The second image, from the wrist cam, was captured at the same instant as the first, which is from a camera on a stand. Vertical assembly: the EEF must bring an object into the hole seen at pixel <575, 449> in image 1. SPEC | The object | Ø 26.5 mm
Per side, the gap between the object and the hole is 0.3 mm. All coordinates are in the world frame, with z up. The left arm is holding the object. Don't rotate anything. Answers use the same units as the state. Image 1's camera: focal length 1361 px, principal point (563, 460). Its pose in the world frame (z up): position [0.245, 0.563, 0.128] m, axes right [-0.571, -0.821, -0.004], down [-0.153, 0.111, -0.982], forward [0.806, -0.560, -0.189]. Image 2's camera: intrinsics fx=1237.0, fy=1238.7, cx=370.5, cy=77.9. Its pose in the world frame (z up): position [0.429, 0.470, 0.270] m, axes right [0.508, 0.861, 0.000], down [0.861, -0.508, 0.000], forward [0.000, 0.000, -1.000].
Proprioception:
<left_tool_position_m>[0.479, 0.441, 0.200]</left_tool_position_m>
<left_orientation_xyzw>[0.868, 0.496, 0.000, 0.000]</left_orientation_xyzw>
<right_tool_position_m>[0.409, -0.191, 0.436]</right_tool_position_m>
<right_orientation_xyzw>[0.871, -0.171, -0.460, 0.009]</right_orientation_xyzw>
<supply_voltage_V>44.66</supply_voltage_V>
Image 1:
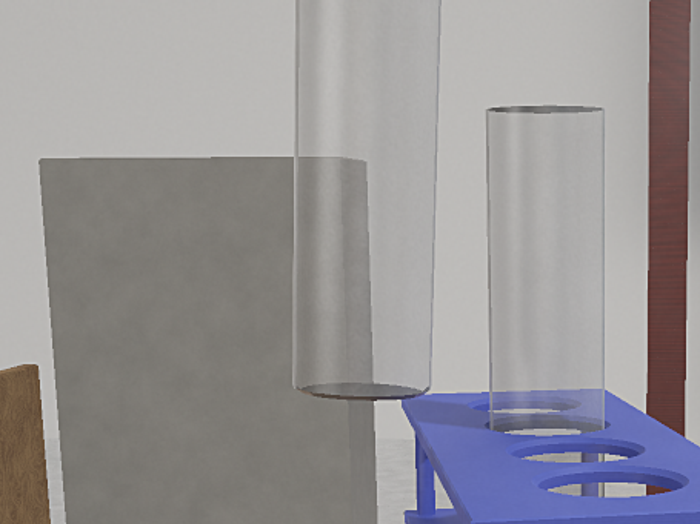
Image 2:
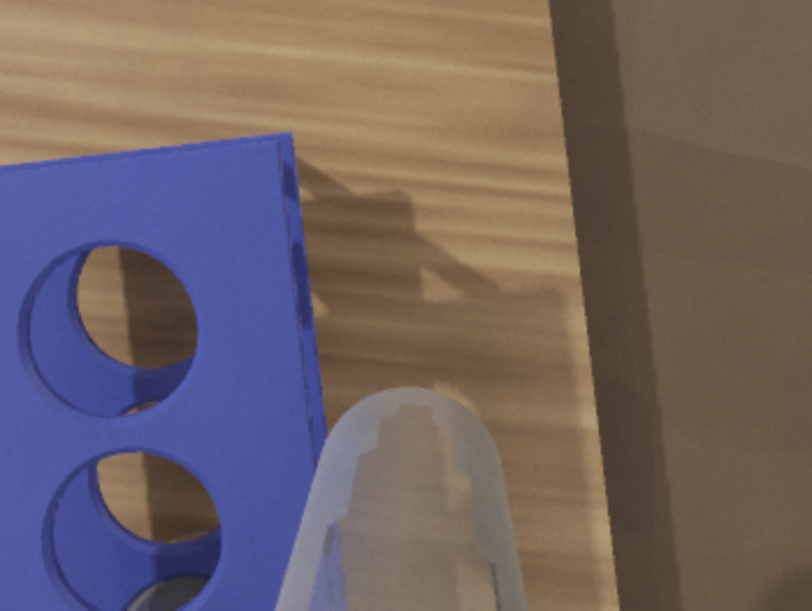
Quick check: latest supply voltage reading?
44.66 V
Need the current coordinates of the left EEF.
[0.479, 0.441, 0.200]
